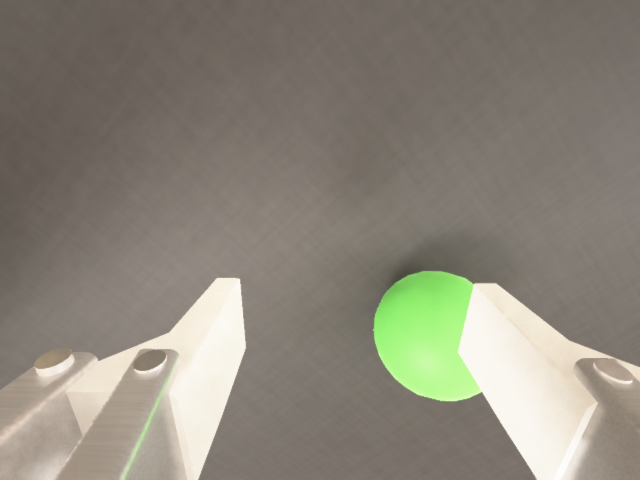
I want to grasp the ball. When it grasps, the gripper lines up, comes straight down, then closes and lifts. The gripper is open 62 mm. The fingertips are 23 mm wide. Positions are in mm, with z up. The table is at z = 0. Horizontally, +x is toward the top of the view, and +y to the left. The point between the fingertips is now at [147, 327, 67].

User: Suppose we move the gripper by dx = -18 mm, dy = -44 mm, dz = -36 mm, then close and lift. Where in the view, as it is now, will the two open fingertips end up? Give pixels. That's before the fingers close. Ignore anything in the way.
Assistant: [374, 300] and [525, 303]

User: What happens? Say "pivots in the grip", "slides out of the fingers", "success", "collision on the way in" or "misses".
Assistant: success

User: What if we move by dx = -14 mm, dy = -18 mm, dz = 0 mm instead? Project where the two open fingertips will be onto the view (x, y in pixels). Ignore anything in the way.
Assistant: [309, 354] and [519, 359]

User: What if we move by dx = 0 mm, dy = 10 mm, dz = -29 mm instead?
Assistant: [235, 267] and [402, 271]

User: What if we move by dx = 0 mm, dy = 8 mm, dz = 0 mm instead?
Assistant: [213, 315] and [436, 319]

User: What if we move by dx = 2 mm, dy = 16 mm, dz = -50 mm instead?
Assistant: [234, 241] and [377, 244]
